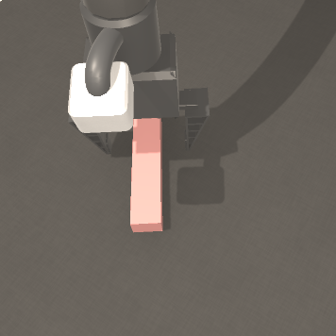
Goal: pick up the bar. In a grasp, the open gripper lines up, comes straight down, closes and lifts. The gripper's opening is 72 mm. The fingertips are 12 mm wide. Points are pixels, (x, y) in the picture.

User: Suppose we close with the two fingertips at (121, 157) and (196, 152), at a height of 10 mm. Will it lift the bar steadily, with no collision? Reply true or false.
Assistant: true
